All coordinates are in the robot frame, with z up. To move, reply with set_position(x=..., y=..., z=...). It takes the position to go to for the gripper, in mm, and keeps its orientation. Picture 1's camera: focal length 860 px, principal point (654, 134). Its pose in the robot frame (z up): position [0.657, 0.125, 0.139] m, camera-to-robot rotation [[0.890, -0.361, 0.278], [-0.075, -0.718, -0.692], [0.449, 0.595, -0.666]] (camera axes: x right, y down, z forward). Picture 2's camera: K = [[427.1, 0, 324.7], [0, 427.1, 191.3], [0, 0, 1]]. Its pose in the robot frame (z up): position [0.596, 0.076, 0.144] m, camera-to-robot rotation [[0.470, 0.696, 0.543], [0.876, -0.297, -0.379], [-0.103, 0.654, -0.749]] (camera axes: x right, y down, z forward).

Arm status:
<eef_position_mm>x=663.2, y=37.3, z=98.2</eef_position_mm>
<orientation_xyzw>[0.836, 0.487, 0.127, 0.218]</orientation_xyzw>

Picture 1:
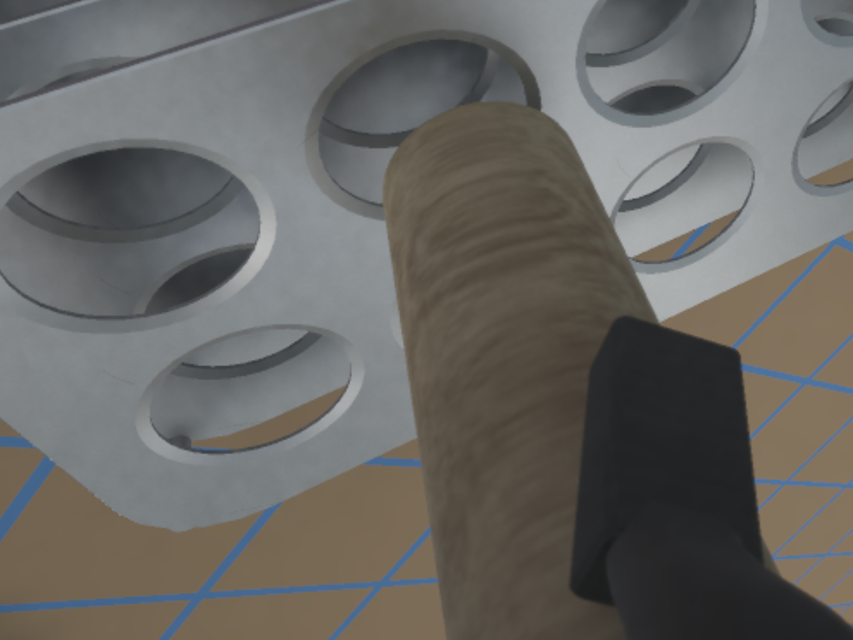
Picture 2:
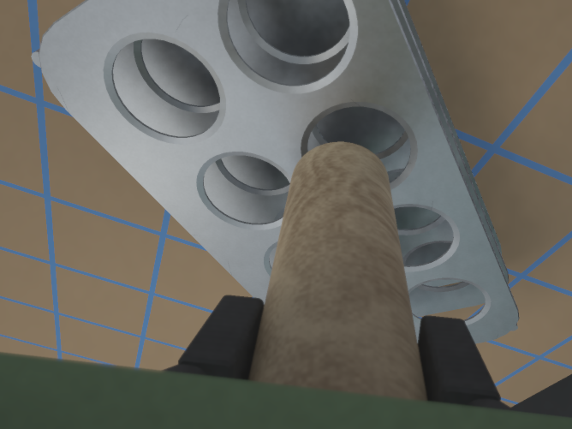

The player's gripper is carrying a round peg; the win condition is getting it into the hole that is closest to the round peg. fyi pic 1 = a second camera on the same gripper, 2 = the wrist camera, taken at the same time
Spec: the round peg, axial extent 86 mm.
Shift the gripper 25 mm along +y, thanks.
set_position(x=663.2, y=62.3, z=98.2)
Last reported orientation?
[0.836, 0.487, 0.127, 0.218]
